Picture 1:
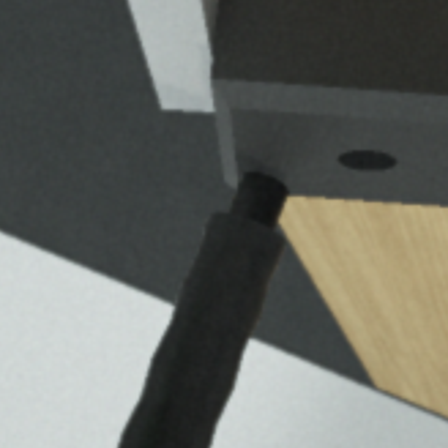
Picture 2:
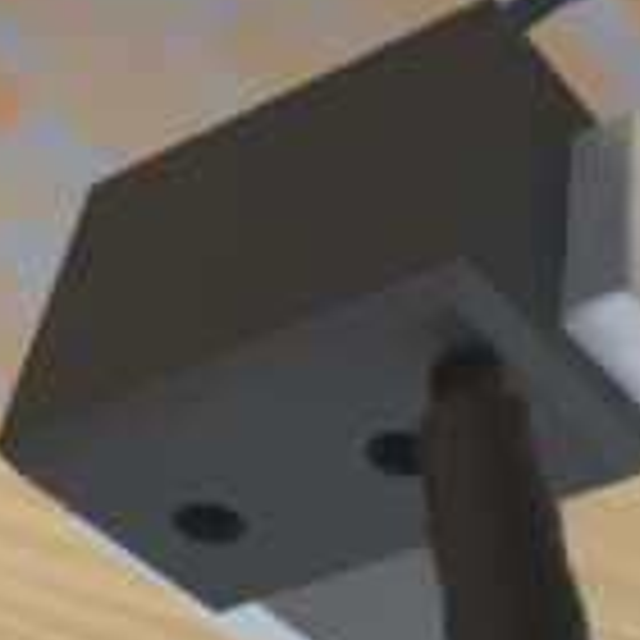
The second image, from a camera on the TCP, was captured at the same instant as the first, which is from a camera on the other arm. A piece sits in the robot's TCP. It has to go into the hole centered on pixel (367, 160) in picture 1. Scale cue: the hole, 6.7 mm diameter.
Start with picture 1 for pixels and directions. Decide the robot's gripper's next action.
Tilt the piece's back end 15° right and 2° away from the camera, pivoting on its leading end. Shift the piece 11.5 mm right and 7.5 mm towards the camera. Then slide it straight in.
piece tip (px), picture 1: x=265, y=183
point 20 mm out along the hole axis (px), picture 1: x=357, y=336
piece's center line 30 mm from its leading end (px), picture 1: x=172, y=426
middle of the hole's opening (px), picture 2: x=404, y=454
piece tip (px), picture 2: x=464, y=374
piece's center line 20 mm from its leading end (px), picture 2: x=507, y=584
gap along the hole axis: 0.9 mm
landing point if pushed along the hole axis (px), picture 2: x=465, y=365
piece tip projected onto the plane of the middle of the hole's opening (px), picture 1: x=266, y=176
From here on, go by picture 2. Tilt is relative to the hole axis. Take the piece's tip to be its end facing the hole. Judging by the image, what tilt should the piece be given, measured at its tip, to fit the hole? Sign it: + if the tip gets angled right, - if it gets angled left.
13°
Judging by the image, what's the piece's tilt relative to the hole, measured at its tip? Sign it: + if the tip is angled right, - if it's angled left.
-13°
